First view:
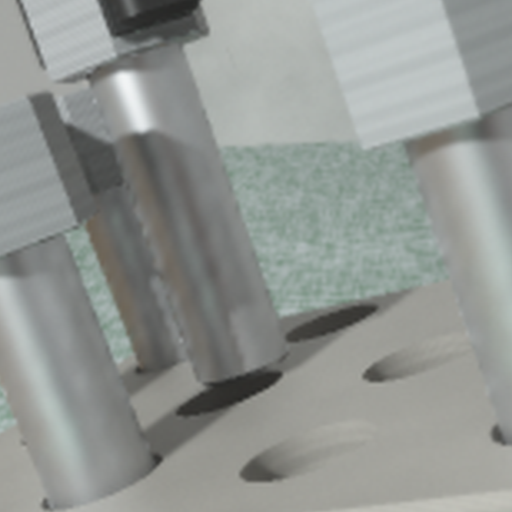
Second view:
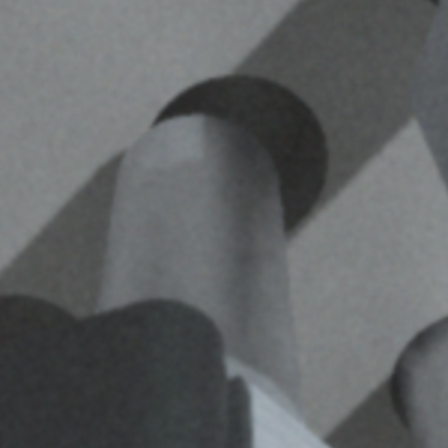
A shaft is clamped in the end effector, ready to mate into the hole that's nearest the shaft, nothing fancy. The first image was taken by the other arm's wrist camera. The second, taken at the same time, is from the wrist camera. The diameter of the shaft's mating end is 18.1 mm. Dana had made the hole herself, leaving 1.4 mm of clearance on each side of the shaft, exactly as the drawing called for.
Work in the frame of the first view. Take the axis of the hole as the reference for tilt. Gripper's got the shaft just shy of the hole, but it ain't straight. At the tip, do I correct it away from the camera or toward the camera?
Away

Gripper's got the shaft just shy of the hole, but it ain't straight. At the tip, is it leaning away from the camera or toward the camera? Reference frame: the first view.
Toward

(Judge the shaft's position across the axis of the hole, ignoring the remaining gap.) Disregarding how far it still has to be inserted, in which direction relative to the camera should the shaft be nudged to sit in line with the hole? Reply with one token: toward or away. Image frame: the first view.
toward

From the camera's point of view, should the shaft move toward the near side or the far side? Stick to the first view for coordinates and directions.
Toward the near side.

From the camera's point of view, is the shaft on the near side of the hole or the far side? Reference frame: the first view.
The far side.

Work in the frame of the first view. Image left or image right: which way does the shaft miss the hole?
Image right
